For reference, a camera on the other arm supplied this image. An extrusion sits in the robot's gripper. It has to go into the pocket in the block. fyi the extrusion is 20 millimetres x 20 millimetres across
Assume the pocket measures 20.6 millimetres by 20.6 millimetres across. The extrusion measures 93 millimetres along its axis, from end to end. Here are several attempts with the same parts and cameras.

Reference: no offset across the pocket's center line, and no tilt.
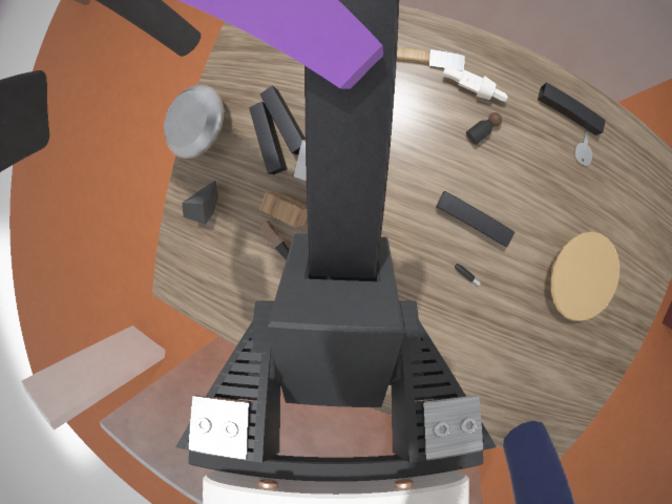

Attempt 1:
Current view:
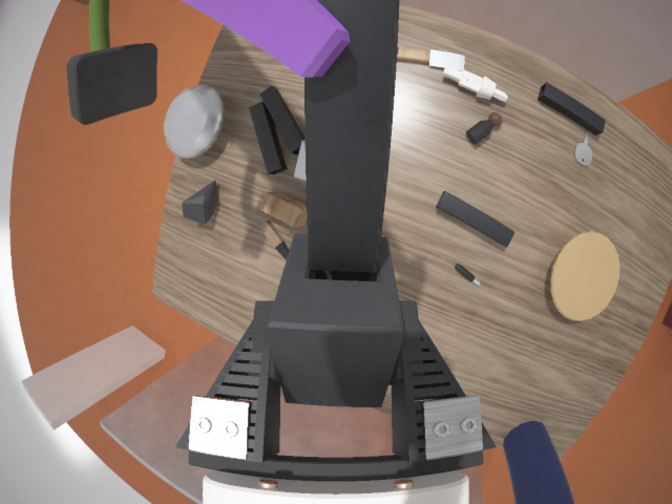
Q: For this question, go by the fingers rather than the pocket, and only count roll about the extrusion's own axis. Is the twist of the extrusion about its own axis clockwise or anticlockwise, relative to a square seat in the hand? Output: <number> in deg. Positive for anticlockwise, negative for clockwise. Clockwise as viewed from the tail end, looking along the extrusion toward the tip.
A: 28

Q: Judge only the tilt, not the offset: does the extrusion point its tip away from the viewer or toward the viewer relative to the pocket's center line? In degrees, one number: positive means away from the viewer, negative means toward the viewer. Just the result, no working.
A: 0

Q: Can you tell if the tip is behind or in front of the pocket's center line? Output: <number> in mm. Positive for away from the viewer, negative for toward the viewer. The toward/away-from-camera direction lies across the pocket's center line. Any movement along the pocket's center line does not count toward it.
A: -0.3

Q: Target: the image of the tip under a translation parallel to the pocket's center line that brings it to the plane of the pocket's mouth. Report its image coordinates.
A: (343, 258)

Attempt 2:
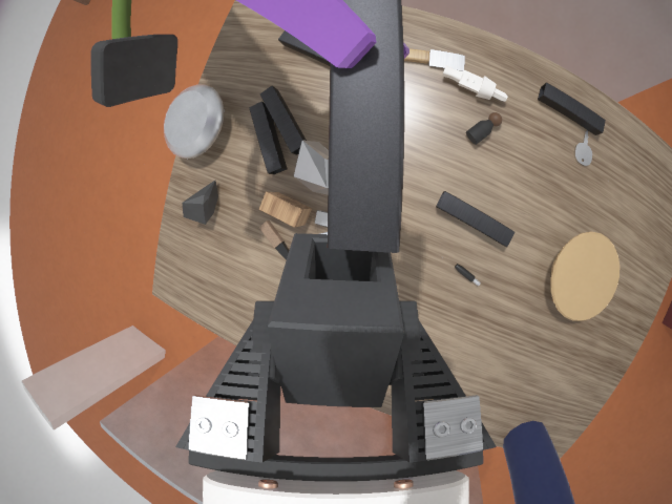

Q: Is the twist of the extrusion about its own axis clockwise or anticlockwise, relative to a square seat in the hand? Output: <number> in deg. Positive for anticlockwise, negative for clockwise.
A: 19

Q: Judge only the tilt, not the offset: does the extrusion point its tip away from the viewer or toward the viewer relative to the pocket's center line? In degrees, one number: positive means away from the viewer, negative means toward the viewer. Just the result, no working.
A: -20

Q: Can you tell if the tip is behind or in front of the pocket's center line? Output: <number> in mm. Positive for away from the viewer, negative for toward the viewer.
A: -1.7

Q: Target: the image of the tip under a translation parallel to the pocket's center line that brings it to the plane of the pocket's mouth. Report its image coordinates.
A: (364, 262)

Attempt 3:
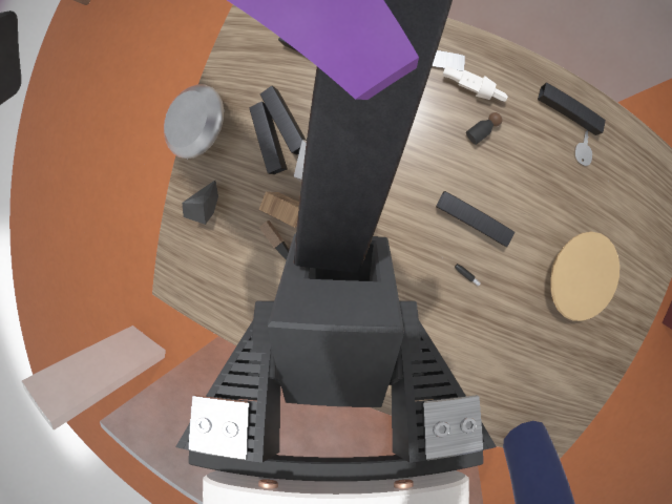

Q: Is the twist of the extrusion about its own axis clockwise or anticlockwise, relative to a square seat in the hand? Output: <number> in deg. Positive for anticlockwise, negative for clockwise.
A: 3

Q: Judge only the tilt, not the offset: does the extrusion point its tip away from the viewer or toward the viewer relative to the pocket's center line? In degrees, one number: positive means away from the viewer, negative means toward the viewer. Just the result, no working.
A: 15

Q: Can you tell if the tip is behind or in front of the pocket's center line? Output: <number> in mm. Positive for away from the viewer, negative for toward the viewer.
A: 0.7

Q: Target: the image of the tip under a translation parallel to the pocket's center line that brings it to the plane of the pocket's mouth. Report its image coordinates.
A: (328, 256)

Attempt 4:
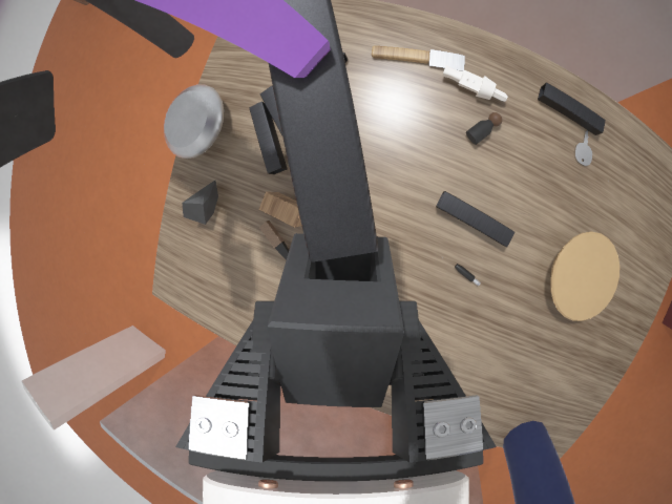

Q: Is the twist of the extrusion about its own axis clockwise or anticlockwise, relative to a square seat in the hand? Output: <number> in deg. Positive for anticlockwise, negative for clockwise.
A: 2

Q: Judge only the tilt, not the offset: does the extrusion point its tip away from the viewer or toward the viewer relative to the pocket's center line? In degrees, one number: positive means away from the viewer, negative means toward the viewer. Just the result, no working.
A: -15

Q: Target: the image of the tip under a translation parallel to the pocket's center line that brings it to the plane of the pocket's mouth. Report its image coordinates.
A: (344, 257)

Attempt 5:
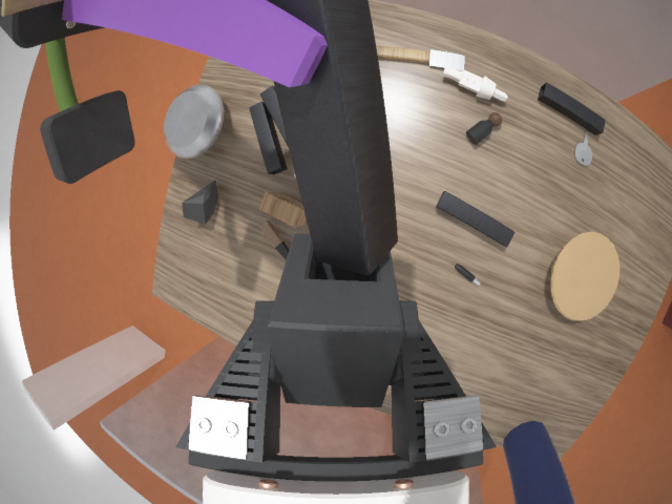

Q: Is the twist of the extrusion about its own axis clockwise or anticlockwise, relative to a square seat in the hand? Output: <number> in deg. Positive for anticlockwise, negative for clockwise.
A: -12

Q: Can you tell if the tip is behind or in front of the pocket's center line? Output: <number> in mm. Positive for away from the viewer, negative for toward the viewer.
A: 1.2

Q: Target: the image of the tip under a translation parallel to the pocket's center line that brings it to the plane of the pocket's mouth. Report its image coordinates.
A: (357, 256)

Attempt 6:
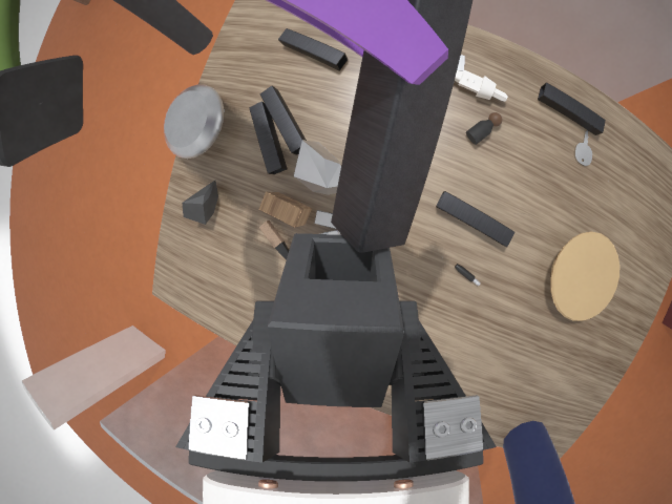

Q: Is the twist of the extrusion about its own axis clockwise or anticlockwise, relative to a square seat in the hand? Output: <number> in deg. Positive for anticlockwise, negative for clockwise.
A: 32

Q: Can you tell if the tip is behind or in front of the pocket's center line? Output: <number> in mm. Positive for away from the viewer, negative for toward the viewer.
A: 11.7

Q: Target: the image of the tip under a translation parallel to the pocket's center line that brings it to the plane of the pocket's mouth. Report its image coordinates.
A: (367, 240)

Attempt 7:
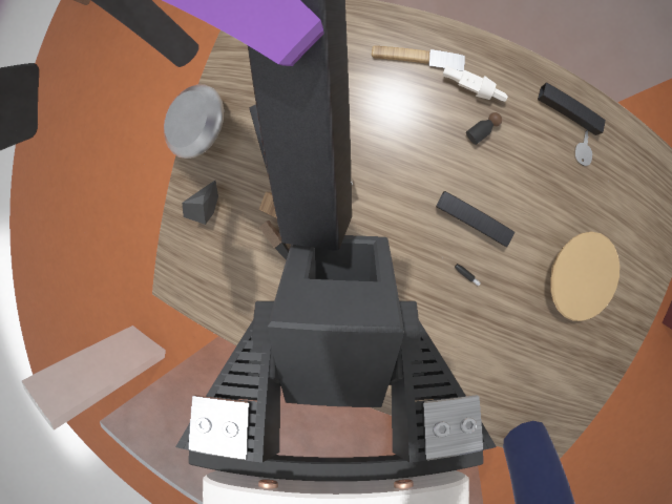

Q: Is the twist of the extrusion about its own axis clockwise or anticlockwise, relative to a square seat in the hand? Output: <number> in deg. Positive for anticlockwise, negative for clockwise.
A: -14

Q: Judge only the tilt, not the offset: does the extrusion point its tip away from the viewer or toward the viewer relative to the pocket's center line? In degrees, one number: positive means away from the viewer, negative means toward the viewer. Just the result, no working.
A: 8

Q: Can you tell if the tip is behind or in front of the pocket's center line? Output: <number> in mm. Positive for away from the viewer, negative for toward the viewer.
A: 11.1

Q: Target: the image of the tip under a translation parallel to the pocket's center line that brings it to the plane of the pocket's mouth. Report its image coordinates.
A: (318, 239)
